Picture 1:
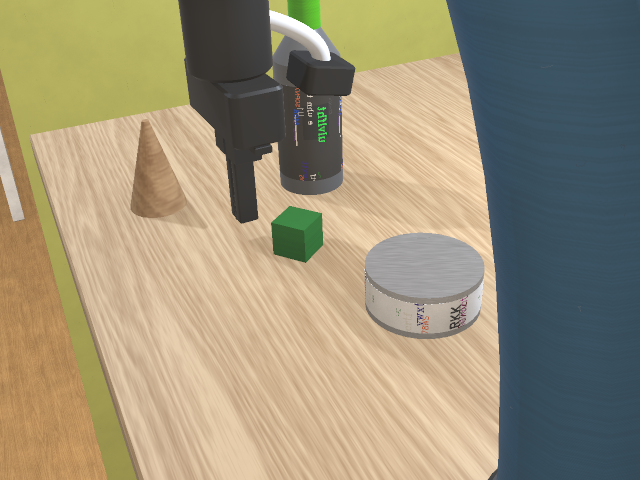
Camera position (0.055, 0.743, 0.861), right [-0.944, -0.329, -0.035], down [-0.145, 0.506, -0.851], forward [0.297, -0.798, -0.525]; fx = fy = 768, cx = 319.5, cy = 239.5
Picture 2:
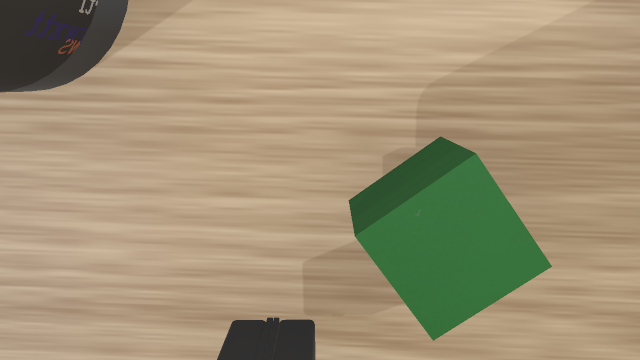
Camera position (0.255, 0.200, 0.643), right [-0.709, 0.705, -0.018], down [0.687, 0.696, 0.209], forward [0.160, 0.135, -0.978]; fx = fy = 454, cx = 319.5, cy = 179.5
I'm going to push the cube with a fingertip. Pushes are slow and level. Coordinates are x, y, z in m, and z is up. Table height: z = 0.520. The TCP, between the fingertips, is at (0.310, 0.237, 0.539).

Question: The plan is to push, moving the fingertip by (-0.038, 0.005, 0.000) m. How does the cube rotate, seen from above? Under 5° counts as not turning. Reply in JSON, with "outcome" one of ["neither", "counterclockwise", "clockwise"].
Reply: {"outcome": "neither"}

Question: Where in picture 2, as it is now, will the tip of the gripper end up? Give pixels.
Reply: (399, 261)

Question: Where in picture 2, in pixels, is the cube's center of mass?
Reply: (437, 229)

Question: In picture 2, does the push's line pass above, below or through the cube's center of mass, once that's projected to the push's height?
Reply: Through it

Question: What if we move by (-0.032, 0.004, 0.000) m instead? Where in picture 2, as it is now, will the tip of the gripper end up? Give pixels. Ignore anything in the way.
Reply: (377, 273)

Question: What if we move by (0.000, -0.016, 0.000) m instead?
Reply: (229, 305)

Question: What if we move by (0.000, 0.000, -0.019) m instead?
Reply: (282, 309)
